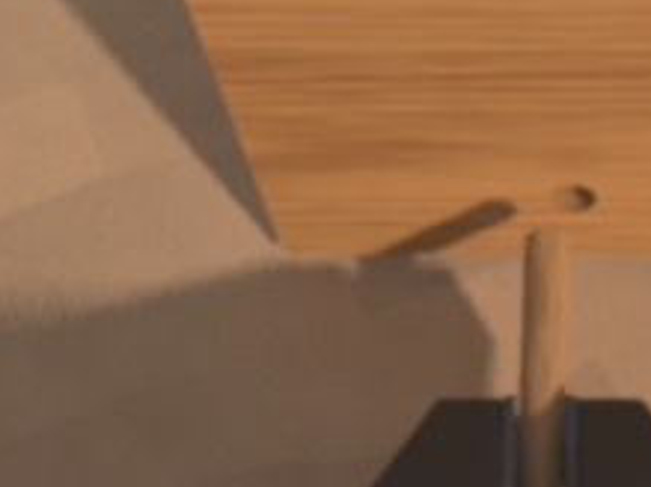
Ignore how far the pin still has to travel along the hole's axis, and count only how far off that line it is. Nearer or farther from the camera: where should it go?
farther
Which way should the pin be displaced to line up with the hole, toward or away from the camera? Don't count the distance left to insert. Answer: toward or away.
away
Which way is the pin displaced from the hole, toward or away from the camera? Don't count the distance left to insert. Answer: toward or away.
toward
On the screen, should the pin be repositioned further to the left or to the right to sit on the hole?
It should be repositioned further to the right.
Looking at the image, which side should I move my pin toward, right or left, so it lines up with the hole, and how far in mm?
Right, 3 mm
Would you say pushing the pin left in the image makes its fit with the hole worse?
Yes
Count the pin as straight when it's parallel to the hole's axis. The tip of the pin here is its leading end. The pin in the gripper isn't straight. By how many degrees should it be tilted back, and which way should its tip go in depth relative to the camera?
3°, tip toward the camera
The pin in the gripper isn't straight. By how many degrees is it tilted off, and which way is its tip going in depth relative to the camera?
3°, tip away from the camera
